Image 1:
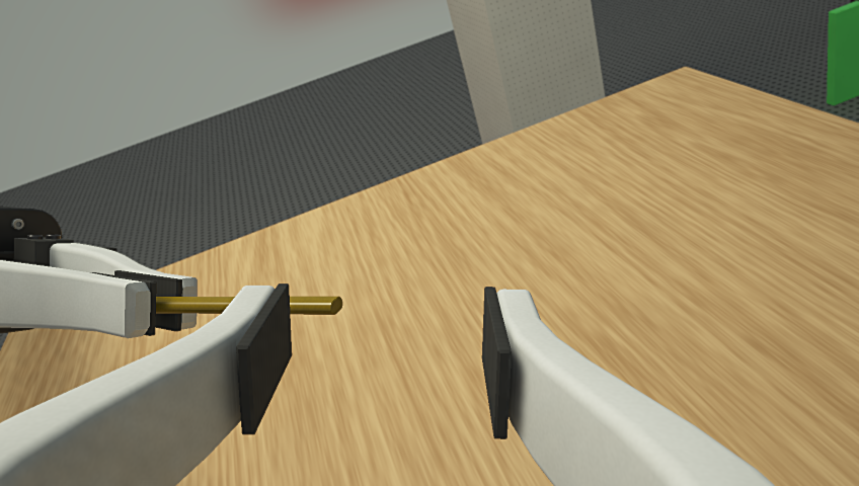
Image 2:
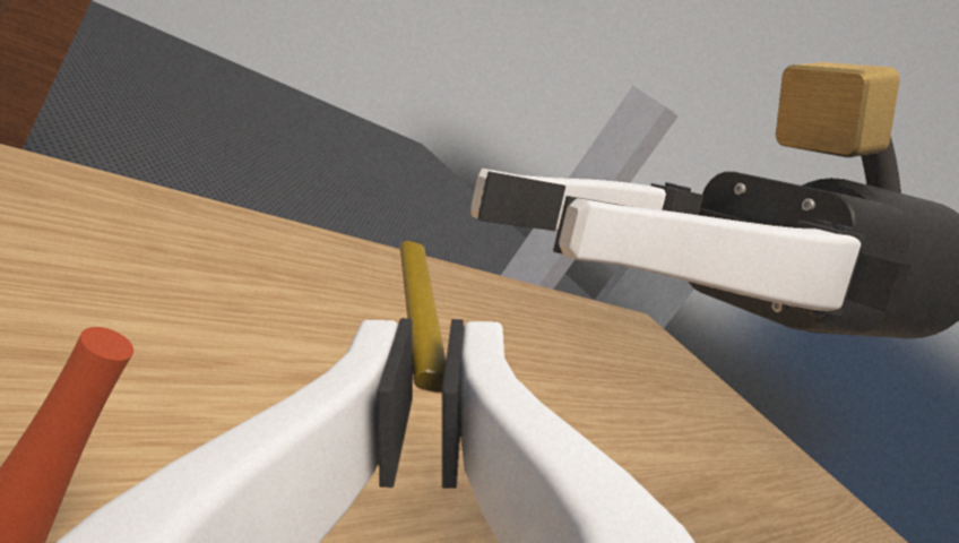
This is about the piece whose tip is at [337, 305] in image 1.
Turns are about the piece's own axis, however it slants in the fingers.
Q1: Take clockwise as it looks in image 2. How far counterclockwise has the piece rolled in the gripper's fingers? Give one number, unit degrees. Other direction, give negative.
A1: -18.4

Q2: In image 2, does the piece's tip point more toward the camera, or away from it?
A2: Away

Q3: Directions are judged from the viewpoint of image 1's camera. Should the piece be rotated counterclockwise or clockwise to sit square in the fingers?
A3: Clockwise
